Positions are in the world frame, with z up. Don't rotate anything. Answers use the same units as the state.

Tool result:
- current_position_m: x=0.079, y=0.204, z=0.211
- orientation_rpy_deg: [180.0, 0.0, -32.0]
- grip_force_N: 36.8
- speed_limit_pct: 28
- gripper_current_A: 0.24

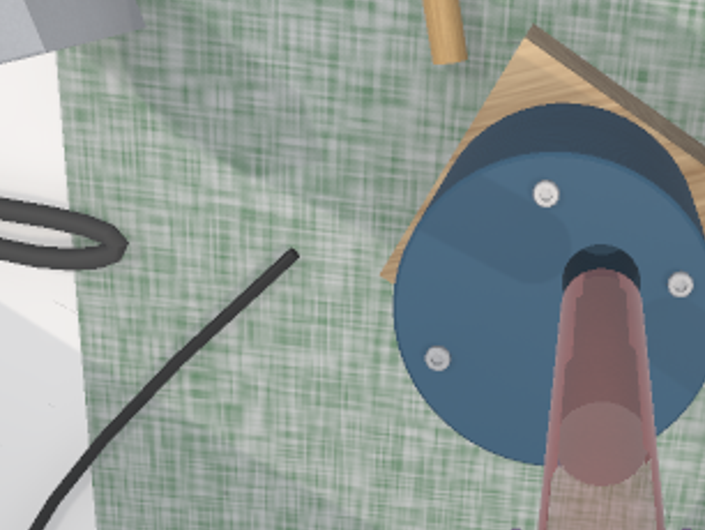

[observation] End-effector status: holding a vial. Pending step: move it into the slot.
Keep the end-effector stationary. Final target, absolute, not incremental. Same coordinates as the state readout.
x=0.079, y=0.204, z=0.211
